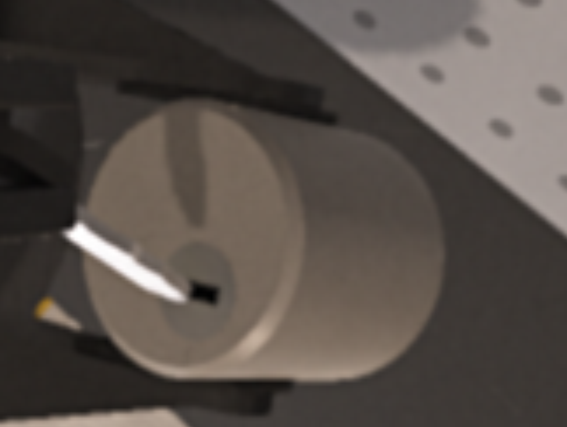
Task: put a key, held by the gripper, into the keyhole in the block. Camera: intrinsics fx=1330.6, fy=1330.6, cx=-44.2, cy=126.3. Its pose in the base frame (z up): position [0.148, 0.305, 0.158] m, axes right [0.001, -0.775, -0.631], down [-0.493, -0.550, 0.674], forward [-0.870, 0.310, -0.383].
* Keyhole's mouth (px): [196, 291]
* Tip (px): [181, 292]
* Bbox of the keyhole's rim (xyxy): [172, 276, 220, 306]
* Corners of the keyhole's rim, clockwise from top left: [175, 276], [220, 287], [217, 306], [172, 294]
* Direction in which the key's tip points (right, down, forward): [0.64, 0.44, 0.63]
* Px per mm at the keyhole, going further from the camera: 5.8
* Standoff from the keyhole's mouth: 5.7 mm
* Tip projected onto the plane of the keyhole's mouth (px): [208, 294]
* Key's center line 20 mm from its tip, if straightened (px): [78, 285]
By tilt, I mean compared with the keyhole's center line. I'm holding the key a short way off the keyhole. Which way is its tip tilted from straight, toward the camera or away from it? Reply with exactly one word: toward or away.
away
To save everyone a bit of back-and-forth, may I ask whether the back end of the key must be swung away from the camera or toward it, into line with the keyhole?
Away
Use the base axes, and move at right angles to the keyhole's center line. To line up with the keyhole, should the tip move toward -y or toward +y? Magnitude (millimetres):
+y, 1.7 mm
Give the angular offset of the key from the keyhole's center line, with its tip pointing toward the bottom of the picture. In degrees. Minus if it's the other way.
+19
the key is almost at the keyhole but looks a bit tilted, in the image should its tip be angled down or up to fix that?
its tip should be angled up.
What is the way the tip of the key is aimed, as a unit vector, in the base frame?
[-0.76, -0.55, -0.34]
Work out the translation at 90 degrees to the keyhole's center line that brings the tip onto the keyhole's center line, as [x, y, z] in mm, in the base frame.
[-1.3, 1.7, 0.1]
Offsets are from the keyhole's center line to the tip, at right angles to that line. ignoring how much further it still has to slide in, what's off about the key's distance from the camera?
it's too close
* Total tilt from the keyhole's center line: 19 degrees
